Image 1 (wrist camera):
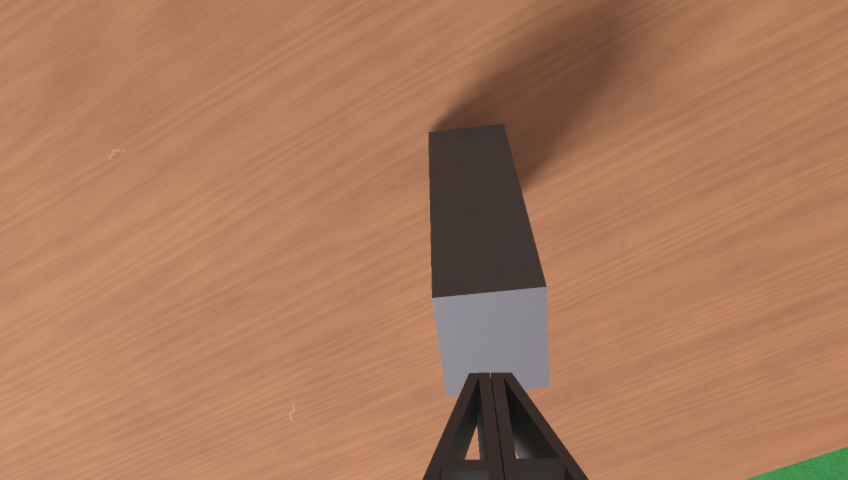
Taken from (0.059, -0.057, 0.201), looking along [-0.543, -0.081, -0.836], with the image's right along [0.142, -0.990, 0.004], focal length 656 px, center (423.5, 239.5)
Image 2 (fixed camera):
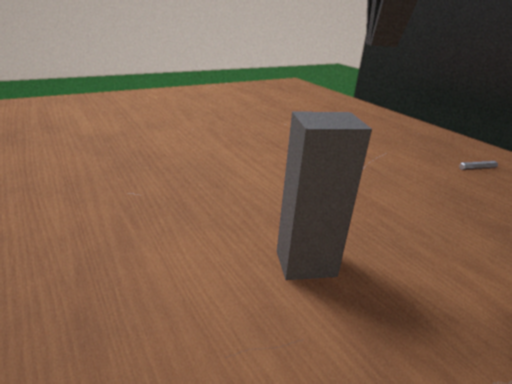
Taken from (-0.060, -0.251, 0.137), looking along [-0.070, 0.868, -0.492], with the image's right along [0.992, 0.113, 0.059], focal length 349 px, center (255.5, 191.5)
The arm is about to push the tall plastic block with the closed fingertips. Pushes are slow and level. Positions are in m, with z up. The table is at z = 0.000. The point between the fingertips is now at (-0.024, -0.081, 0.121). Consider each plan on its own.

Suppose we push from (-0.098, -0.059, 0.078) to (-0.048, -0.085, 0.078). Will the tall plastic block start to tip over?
Yes

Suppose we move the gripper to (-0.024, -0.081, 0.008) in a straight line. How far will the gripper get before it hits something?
About 0.034 m

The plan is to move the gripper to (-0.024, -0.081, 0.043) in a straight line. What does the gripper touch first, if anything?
The tall plastic block

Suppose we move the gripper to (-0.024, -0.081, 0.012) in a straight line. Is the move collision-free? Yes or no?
No
